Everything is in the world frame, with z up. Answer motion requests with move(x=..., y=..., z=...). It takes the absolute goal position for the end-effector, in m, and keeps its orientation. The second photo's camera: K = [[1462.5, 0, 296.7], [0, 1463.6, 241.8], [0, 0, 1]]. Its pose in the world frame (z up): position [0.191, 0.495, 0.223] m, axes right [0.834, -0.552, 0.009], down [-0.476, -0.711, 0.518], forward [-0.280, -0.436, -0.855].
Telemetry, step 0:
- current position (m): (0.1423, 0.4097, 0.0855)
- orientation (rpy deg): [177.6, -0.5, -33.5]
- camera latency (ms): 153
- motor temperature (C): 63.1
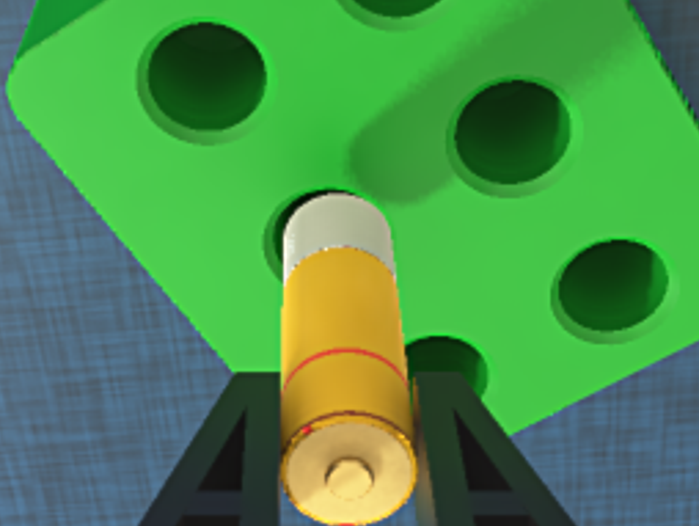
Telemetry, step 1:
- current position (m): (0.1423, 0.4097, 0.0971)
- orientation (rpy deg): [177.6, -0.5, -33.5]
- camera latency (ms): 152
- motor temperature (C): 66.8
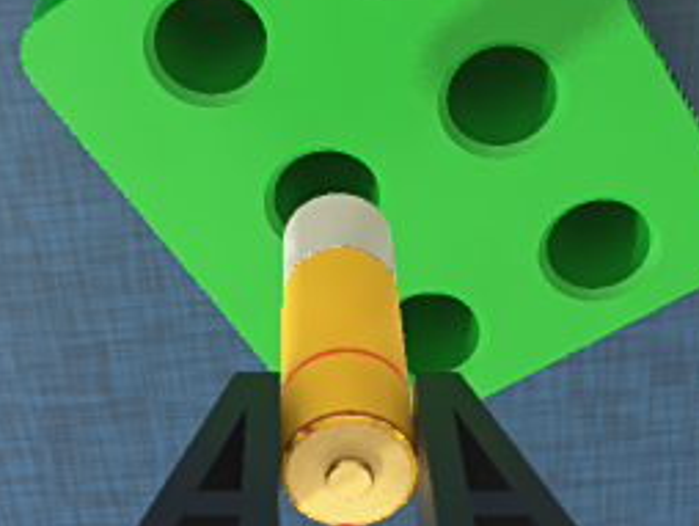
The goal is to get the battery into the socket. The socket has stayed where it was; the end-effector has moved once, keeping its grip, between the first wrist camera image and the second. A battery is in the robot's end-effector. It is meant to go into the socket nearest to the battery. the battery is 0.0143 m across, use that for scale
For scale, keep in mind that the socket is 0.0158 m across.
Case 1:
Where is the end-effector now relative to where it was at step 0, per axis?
(0.0000, 0.0000, 0.0116)
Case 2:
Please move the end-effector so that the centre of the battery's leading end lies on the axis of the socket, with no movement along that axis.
move(x=0.1384, y=0.4053, z=0.0971)
